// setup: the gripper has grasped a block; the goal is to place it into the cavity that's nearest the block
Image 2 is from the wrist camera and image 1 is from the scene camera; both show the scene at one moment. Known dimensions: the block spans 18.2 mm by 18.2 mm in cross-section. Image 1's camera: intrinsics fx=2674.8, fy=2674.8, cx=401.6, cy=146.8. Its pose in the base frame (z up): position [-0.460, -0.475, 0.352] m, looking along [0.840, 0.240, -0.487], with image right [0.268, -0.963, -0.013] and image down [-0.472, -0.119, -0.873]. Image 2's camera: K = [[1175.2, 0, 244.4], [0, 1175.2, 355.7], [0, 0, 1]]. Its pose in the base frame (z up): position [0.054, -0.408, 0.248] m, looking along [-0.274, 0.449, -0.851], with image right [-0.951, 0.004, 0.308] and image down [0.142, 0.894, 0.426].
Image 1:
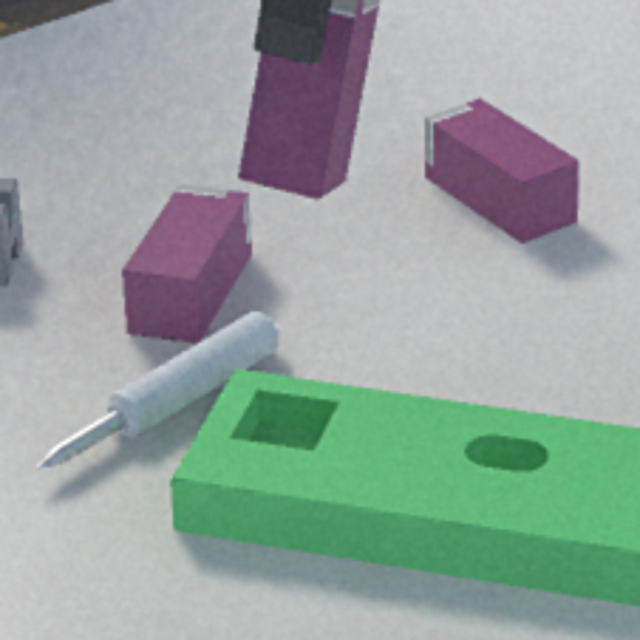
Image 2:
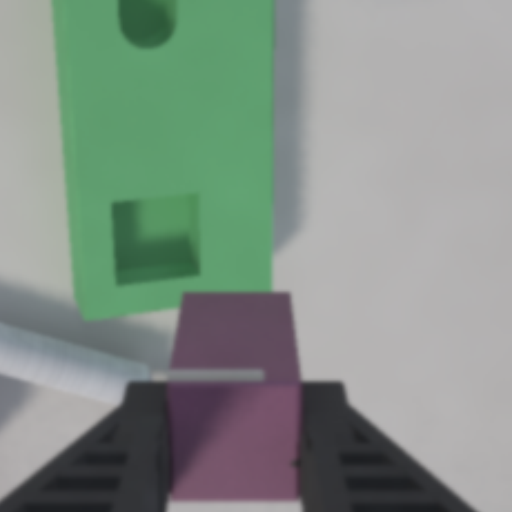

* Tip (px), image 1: (292, 182)
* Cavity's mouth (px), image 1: (285, 419)
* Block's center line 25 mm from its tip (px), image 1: (313, 67)
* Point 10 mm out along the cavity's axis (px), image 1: (283, 381)
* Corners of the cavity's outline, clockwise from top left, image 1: (257, 389), (339, 401), (314, 451), (229, 438)
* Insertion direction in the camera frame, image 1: [0.01, 0.87, 0.49]
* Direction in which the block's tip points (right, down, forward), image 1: [-0.19, 0.95, 0.23]
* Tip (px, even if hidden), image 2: (236, 341)
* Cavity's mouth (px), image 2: (157, 240)
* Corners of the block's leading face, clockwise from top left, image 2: (186, 294), (286, 294), (285, 387), (188, 387)
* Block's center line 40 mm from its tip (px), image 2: (234, 434)
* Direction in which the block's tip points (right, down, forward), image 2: [0.00, -0.34, 0.94]
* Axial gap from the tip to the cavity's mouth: 60.2 mm
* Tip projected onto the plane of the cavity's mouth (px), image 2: (152, 225)
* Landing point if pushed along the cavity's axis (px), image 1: (301, 419)

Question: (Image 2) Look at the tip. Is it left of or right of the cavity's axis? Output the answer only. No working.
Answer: Left

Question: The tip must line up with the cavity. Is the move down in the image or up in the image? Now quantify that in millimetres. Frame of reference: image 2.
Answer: Down, 3.4 mm

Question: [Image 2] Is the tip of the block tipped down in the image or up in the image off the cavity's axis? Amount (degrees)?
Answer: Down, 7 degrees

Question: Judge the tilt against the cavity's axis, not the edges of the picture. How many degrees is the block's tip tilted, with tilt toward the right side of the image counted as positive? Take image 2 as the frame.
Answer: 18°

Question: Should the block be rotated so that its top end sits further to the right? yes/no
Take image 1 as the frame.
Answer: no

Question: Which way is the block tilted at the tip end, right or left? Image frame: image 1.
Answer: Left

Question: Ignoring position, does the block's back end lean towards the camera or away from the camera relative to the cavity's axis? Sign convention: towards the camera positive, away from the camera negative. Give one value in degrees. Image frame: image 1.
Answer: -15

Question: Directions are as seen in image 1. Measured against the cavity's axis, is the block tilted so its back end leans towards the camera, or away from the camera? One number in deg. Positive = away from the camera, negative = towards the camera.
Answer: 15

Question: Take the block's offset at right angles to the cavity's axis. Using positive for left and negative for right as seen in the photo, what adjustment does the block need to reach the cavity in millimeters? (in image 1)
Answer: +3.5 mm

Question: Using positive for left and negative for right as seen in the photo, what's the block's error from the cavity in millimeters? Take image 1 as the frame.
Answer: -3.5 mm
